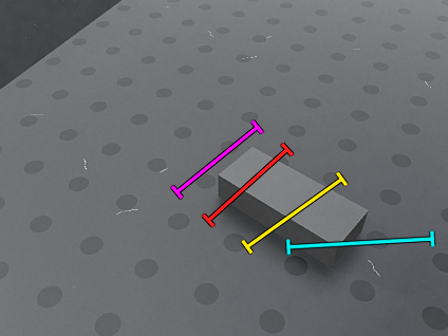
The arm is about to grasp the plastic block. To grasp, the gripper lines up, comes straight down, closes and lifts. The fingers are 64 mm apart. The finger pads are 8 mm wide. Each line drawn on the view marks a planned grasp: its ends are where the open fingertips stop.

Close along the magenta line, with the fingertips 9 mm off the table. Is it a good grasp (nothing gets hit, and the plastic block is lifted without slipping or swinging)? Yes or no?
No
